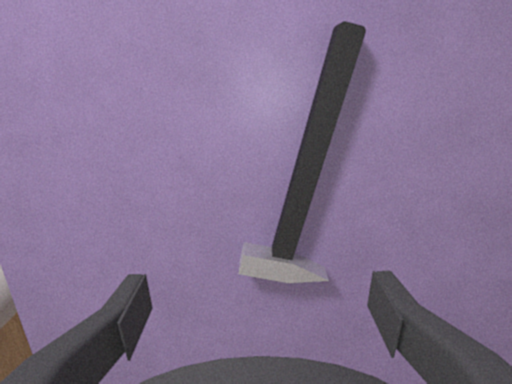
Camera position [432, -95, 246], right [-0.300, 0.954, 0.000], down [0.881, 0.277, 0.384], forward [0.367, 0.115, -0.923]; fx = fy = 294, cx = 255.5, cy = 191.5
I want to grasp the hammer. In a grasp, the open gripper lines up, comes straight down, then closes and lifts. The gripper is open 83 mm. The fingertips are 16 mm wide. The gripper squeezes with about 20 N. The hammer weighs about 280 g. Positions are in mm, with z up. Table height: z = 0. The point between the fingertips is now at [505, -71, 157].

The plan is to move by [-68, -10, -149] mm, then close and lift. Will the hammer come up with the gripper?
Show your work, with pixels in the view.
Open fingertips: [217, 84] and [327, 82]
Their height above the table: 8 mm
Way in: a finger hits the hammer at [329, 93].
Answer: No

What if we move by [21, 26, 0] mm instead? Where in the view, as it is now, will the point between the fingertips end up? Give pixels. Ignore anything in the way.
[303, 342]

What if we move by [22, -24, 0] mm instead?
[185, 316]

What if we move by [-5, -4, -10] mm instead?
[253, 262]
